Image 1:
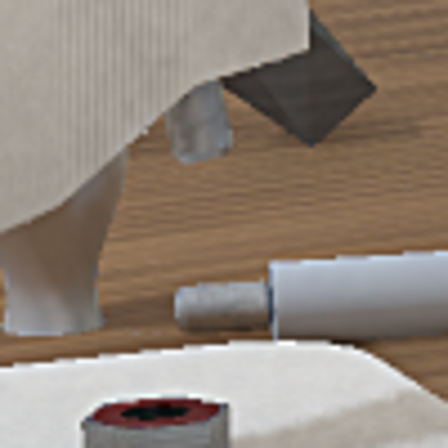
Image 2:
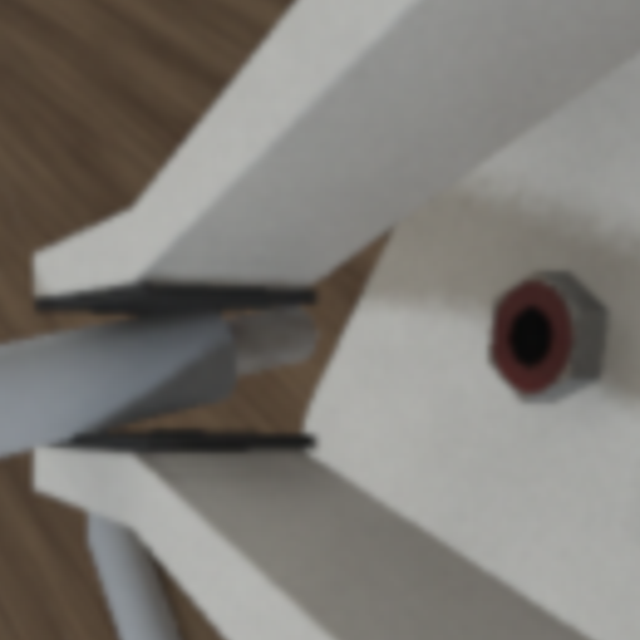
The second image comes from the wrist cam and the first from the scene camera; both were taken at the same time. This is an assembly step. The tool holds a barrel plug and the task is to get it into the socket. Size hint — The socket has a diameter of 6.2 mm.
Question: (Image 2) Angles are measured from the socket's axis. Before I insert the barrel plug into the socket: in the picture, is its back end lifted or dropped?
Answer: Dropped
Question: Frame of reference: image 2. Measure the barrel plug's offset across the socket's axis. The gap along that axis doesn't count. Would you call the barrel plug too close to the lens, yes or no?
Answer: No
